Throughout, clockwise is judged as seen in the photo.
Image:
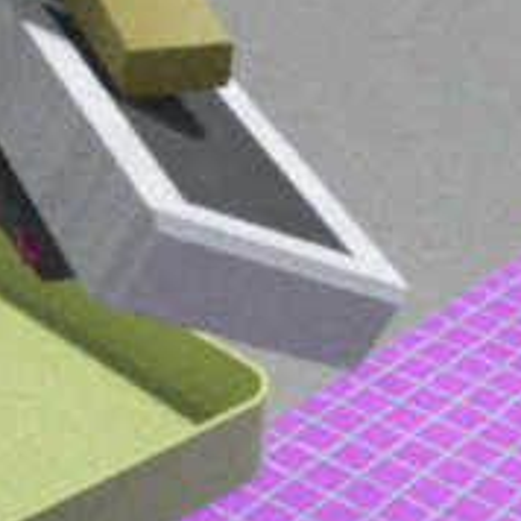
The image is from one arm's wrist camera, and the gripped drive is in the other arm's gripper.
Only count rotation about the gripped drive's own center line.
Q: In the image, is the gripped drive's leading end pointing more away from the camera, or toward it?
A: toward

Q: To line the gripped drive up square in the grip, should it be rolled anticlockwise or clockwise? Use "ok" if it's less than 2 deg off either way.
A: anticlockwise

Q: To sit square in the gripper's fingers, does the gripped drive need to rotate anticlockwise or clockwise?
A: anticlockwise
